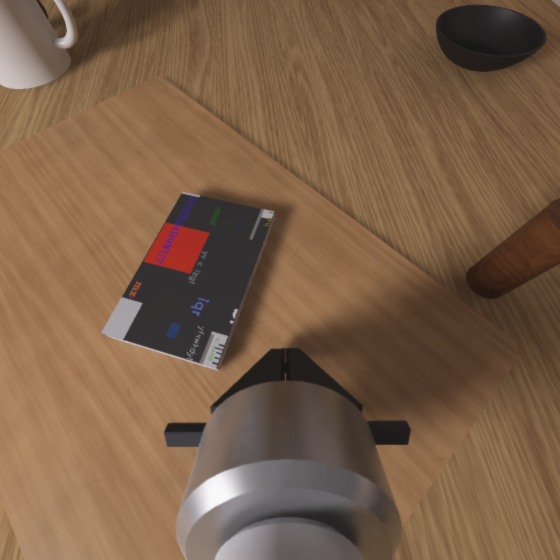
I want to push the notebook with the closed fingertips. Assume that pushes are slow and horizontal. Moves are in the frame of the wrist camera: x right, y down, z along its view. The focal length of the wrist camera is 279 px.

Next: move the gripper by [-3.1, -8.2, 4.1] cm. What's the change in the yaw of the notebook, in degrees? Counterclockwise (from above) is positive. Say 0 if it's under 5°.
15
